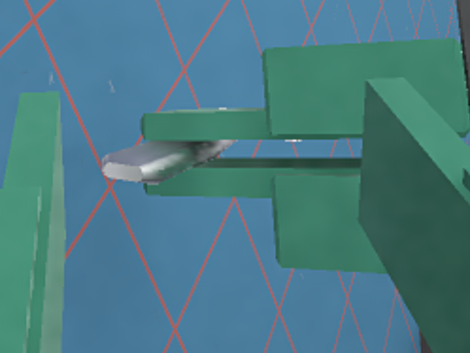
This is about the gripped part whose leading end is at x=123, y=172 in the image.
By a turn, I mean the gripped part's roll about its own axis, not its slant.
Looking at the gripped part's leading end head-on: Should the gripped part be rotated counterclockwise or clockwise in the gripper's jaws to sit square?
Counterclockwise
